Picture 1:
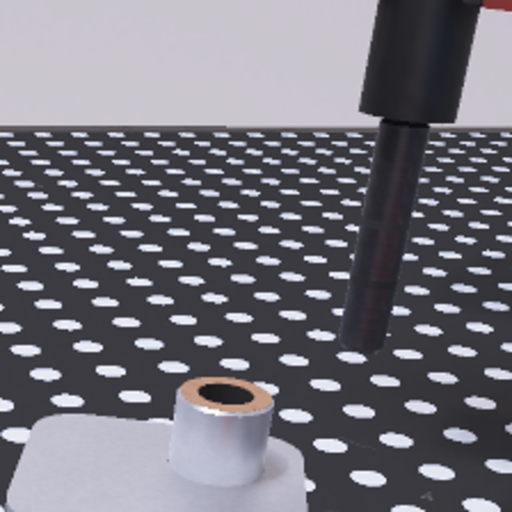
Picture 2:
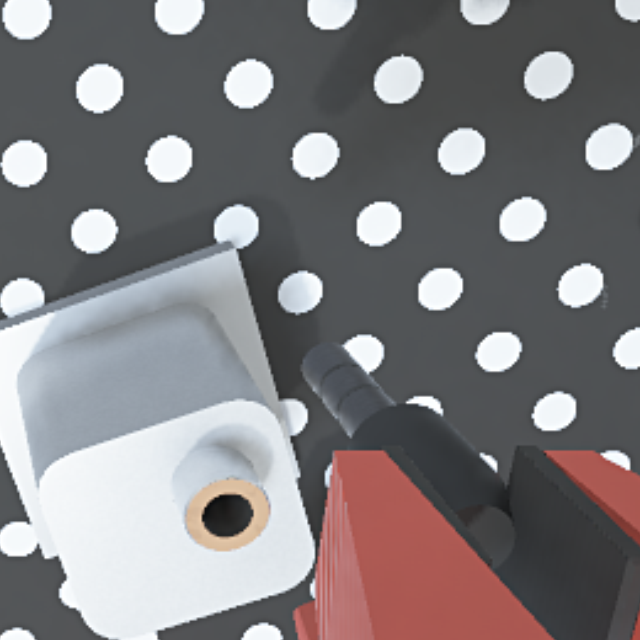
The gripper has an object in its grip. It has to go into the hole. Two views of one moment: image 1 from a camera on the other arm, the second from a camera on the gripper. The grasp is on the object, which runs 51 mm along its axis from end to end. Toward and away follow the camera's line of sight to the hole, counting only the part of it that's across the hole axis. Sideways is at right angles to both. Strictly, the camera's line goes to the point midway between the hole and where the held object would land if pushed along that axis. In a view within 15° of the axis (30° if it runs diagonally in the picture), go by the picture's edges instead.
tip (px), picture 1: (360, 349)
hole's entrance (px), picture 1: (225, 394)
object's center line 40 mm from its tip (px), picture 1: (424, 29)
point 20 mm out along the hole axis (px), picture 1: (248, 234)
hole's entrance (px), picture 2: (227, 515)
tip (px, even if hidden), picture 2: (324, 362)
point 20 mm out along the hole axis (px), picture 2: (262, 592)
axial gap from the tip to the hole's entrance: 1 mm
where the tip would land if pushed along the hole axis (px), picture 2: (321, 358)
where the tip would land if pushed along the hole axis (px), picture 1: (358, 358)
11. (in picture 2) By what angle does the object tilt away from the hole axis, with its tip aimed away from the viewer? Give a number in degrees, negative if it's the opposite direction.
3.0
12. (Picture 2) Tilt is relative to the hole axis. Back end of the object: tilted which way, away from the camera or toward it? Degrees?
Toward the camera, 3.0°
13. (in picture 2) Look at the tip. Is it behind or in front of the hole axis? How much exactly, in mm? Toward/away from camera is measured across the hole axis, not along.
in front, 15 mm
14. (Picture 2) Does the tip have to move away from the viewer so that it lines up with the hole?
yes
